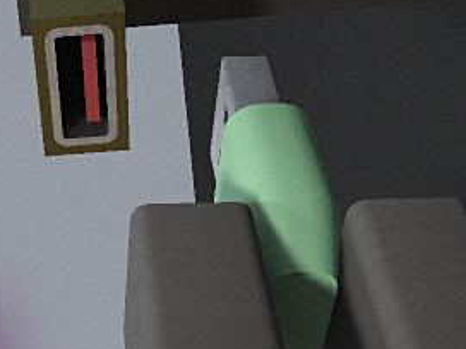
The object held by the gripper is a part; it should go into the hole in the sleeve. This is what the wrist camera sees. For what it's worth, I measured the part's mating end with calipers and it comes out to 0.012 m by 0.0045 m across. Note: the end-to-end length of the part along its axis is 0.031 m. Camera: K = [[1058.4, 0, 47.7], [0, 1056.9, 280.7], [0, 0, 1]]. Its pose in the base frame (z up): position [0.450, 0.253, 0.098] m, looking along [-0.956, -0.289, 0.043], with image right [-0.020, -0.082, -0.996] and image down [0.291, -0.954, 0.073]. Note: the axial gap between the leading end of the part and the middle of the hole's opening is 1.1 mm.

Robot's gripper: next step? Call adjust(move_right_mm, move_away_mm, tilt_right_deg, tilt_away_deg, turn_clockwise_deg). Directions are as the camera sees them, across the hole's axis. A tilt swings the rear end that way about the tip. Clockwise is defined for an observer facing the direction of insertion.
adjust(-15.0, -4.8, 0, 0, -4)
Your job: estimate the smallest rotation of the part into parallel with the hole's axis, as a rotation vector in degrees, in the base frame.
[0, 0, 0]
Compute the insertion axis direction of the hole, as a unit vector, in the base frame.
[-0.89, 0.46, 0.00]
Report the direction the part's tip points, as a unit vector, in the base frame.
[-0.89, 0.46, 0.00]
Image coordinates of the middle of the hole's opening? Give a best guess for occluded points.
[82, 88]
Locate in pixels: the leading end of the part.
[237, 105]
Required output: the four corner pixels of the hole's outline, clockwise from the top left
[53, 36], [103, 32], [109, 135], [63, 139]
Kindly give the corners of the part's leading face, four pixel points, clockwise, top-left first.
[221, 55], [267, 54], [252, 152], [209, 153]
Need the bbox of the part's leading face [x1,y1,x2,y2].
[209, 54, 267, 153]
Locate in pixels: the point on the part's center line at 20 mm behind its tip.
[271, 238]
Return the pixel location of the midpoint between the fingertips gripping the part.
[286, 269]
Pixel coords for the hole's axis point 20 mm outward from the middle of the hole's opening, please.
[92, 218]
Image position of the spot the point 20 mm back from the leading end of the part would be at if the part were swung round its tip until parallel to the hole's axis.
[271, 238]
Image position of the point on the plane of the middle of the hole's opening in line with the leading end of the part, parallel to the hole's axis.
[235, 99]
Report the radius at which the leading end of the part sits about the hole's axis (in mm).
15.8 mm
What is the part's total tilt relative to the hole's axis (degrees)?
0°
